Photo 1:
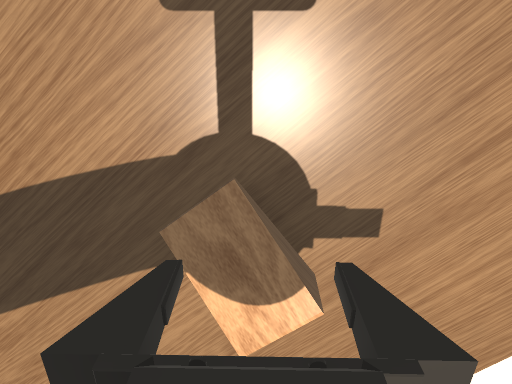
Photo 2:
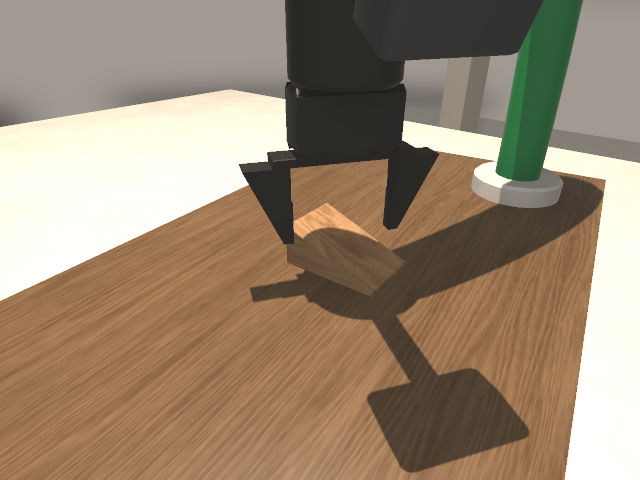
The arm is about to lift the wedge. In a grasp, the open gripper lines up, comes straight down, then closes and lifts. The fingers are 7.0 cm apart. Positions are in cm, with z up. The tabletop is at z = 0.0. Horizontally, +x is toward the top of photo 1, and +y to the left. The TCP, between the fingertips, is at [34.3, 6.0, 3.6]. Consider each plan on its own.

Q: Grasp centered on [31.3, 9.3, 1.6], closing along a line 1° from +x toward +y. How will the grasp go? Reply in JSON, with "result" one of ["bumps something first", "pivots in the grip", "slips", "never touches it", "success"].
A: {"result": "slips"}

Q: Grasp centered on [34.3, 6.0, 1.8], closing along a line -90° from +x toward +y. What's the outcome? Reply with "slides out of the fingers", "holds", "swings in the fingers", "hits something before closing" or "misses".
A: slides out of the fingers

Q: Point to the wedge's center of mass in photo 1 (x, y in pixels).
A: [250, 276]

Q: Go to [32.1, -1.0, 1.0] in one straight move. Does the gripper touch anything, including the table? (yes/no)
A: yes
